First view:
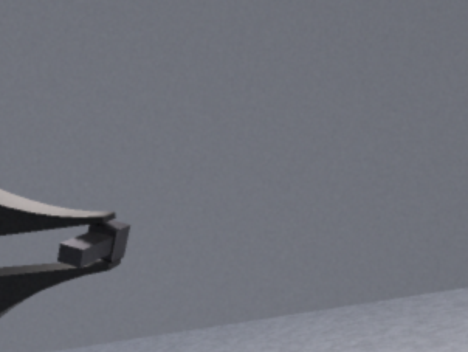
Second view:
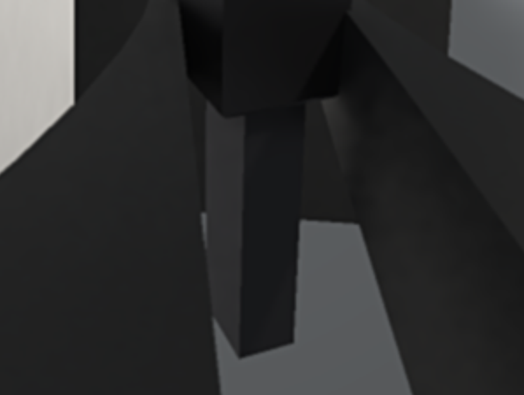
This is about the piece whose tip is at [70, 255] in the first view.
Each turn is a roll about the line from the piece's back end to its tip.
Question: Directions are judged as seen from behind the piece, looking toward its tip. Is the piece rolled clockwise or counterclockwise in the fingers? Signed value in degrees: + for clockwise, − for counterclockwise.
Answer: -19

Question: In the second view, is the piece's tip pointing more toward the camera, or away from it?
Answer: away

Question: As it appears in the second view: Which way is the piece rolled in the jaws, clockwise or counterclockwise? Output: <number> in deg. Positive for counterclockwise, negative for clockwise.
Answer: 19
